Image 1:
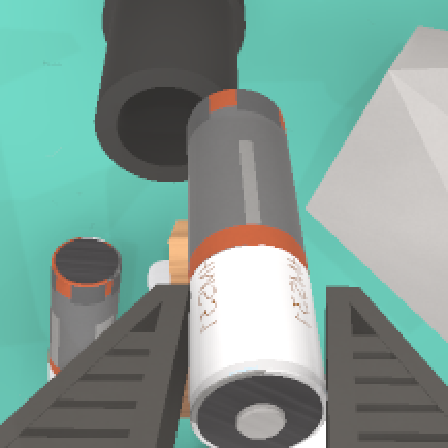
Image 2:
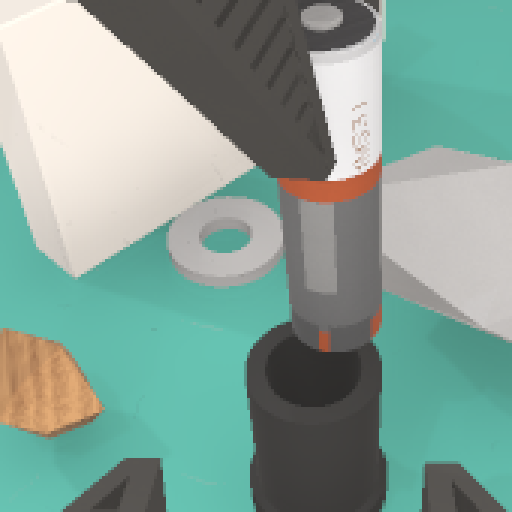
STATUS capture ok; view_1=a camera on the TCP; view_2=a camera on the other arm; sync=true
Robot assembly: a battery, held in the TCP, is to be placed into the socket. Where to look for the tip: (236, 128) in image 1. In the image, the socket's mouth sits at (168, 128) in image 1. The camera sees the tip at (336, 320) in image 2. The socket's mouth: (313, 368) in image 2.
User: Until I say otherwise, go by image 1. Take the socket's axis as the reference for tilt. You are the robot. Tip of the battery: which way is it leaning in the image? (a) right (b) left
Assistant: b

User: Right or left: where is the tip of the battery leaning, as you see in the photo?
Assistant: left

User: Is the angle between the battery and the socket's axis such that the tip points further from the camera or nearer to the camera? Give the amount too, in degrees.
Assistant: further, 2°

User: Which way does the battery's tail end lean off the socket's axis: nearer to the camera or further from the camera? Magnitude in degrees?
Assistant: nearer, 2°

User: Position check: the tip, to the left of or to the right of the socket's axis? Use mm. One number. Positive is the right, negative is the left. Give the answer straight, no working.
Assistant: 12.7

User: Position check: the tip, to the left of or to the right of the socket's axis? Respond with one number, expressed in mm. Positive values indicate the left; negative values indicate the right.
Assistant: -12.7

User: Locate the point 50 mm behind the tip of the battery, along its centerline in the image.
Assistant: (253, 329)

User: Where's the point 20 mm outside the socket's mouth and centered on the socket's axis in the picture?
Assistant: (163, 199)

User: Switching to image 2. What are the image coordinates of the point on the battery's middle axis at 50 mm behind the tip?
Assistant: (326, 107)

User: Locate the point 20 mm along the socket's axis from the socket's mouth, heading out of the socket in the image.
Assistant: (310, 297)

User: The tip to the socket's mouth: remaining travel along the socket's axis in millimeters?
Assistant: 0.5 mm

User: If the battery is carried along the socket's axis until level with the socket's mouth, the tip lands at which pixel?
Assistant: (336, 322)

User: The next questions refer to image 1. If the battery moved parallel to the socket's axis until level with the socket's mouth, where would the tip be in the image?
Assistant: (236, 126)

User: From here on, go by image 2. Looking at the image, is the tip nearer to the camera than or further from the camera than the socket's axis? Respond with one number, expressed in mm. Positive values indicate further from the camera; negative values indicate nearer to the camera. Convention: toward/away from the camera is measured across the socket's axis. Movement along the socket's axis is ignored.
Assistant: 11.7

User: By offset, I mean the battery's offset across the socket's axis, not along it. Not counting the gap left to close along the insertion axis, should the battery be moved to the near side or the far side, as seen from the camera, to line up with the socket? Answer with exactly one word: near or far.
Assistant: near

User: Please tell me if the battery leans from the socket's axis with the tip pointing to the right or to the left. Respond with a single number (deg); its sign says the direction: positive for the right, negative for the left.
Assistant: 1
